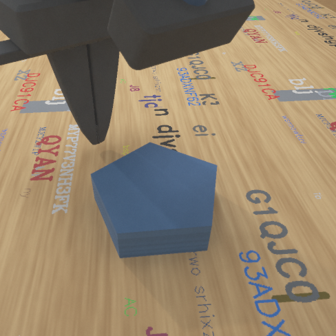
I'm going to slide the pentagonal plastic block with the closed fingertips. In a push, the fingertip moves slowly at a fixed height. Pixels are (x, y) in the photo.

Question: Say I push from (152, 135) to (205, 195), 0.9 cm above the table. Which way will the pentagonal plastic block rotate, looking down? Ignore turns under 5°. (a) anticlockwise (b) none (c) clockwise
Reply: c
